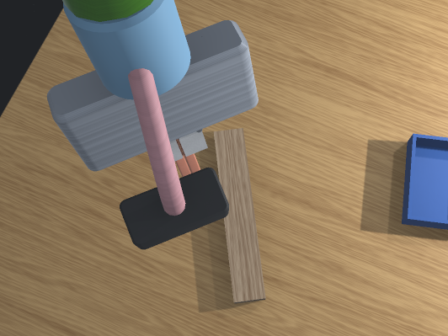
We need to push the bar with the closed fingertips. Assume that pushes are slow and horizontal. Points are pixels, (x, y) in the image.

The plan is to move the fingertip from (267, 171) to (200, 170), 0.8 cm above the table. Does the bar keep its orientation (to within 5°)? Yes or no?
No
